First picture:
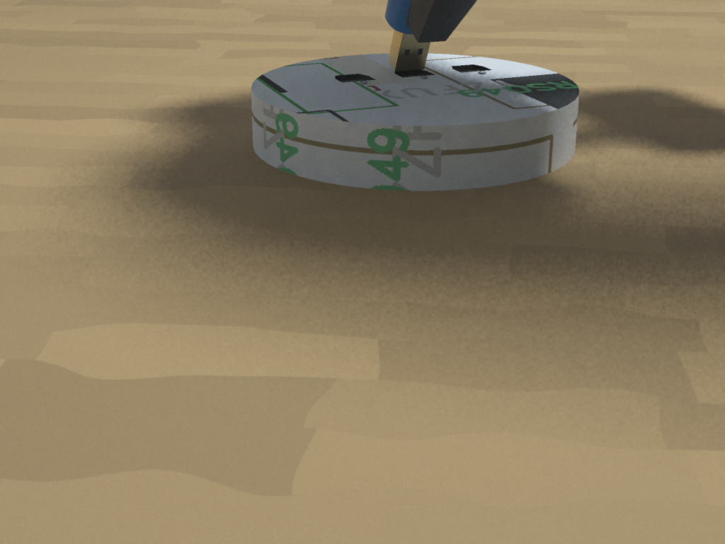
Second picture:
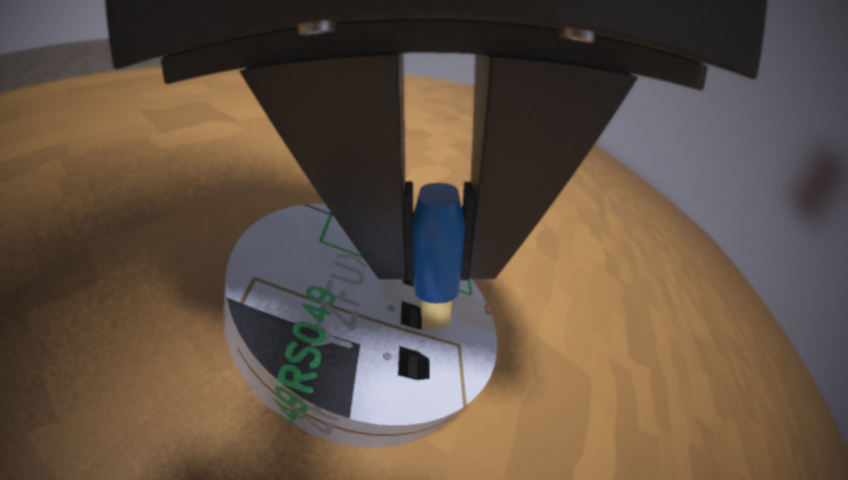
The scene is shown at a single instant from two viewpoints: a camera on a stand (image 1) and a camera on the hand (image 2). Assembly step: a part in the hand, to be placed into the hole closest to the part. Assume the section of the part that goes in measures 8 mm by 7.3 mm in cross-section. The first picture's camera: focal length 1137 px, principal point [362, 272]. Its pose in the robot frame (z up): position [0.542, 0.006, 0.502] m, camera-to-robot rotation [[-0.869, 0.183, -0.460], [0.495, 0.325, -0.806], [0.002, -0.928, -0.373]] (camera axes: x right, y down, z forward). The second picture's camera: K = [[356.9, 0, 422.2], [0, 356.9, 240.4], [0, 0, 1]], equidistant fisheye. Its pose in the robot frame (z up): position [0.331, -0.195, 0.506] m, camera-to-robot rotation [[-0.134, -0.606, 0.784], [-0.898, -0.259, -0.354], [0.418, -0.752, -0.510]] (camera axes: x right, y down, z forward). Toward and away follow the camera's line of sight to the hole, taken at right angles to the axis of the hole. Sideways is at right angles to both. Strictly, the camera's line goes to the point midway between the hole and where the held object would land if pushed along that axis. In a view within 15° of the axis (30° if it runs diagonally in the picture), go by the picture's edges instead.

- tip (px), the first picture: [404, 62]
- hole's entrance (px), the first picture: [412, 72]
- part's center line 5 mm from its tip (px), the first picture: [407, 45]
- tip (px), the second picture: [435, 318]
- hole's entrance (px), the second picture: [414, 316]
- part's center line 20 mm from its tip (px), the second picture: [437, 258]
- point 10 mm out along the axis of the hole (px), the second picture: [431, 291]
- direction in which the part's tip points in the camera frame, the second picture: [0.00, 0.82, 0.57]
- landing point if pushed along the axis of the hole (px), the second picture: [432, 322]
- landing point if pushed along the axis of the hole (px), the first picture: [404, 68]
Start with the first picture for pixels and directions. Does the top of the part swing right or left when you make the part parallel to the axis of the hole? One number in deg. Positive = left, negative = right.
9.9
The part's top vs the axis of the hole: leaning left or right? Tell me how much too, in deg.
9.9° right
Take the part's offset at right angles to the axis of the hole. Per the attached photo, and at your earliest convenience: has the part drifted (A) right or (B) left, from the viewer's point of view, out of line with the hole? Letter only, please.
B
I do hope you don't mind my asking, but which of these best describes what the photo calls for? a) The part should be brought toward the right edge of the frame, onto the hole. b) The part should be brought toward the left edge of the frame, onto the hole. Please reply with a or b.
a
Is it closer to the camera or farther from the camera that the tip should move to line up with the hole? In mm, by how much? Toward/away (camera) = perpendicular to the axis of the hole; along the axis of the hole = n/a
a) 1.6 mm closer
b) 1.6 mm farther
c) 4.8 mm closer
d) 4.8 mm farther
c
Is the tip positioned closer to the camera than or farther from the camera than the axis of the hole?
farther
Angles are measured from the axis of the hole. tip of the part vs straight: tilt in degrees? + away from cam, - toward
+22.7°
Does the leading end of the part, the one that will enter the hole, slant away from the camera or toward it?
away
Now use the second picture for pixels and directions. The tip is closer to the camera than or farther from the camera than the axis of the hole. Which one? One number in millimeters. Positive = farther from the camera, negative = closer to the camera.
2.2
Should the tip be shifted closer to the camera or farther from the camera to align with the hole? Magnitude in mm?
2.2 mm closer
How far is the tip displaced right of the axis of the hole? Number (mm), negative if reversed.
4.8
